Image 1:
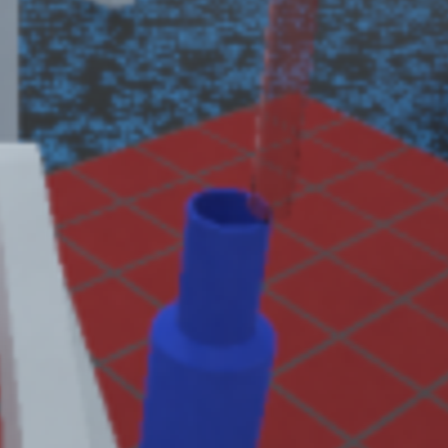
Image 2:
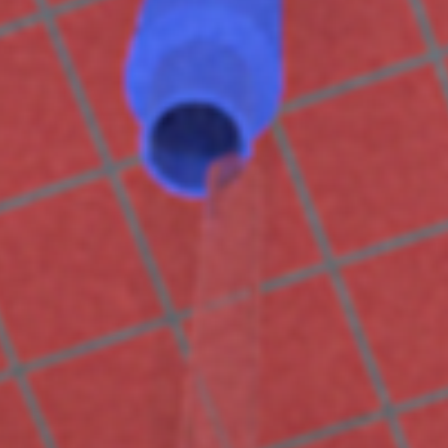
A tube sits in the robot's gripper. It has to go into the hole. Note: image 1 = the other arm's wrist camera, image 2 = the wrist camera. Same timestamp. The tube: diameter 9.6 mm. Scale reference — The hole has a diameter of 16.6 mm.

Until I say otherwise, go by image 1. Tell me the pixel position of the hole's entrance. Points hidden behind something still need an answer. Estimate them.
(229, 207)
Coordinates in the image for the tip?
(269, 209)
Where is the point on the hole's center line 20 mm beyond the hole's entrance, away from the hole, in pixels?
(238, 125)
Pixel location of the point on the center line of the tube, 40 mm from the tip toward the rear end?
(290, 36)
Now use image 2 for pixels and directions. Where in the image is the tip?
(234, 181)
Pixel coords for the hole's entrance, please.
(195, 145)
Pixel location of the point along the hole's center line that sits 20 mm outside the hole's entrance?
(190, 189)
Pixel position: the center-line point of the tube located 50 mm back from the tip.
(226, 313)
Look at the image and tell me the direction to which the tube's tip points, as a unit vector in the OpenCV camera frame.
[0.04, -0.20, 0.98]
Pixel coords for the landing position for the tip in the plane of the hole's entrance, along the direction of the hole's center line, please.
(234, 177)
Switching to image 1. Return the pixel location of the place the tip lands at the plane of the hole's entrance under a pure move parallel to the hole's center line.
(268, 216)
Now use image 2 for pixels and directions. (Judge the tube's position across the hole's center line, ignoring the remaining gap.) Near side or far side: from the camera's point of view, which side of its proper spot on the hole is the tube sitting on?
Far side
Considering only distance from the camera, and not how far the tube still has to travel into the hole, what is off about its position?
It is too far from the camera
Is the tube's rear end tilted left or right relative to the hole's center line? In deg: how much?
0°
